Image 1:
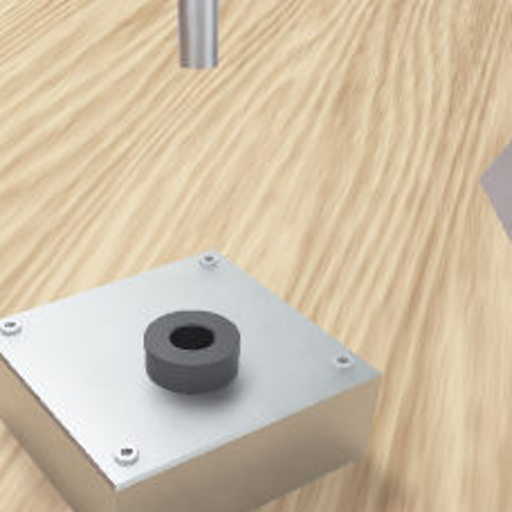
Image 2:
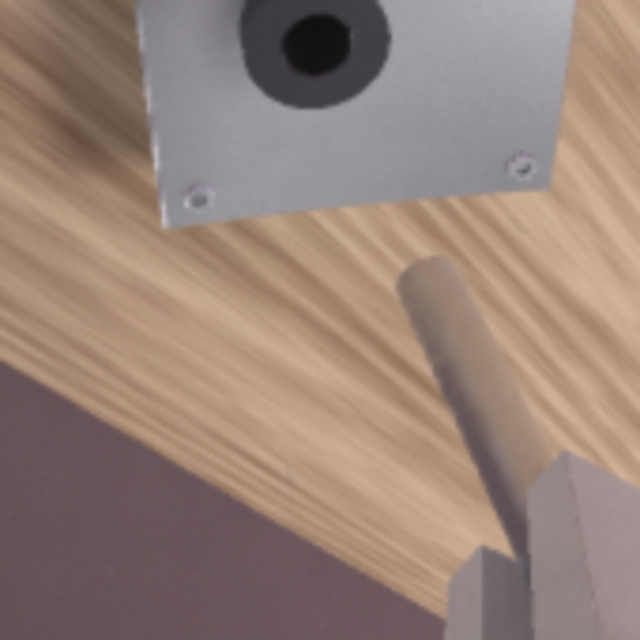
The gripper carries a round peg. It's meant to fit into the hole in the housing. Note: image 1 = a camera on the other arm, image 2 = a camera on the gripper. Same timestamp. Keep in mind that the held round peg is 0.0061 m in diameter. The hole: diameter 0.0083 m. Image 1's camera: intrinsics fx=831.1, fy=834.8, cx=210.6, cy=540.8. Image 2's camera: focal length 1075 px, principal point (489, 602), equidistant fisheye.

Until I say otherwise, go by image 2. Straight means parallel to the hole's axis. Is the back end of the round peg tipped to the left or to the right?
right
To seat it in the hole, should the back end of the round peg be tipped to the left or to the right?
left
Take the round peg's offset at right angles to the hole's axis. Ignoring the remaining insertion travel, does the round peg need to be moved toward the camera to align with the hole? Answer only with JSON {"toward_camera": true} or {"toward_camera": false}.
{"toward_camera": true}
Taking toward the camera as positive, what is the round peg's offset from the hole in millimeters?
-5.4 mm
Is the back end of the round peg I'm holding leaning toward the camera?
No.
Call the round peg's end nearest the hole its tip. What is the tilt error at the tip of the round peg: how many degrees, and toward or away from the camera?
5° toward the camera
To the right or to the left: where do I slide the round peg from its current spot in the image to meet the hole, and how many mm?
To the left, 3.1 mm
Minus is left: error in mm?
3.1 mm
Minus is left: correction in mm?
-3.1 mm
